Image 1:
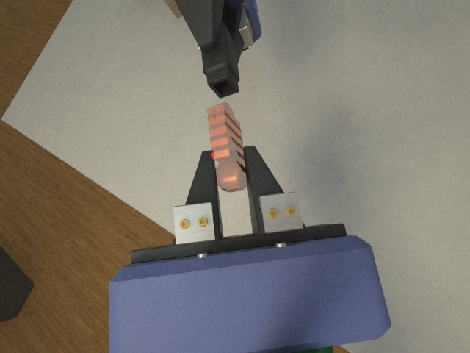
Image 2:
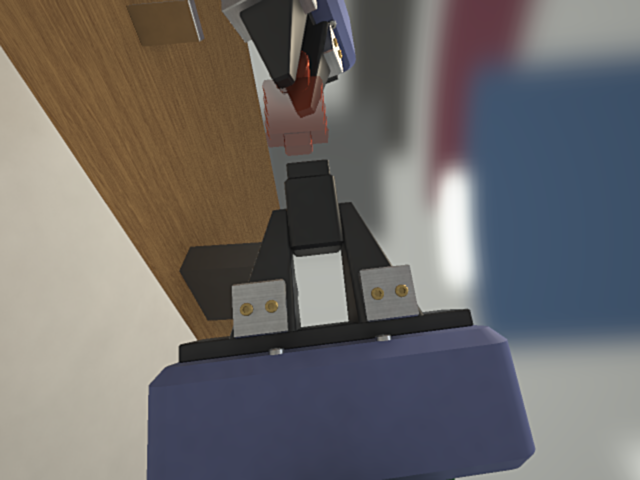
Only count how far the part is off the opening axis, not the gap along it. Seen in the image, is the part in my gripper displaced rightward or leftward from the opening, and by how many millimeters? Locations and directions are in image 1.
Leftward, 1.7 mm
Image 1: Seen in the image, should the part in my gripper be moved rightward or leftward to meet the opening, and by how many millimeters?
Rightward, 1.7 mm
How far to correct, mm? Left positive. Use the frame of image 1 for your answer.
-1.7 mm
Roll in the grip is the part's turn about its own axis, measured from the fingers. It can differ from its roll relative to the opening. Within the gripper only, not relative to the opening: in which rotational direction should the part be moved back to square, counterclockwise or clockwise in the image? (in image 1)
Clockwise
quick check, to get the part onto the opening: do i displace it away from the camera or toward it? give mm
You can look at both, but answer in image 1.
toward the camera, 3.6 mm
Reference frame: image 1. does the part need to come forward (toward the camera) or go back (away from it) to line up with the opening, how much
forward, 3.6 mm
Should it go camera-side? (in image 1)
Yes.
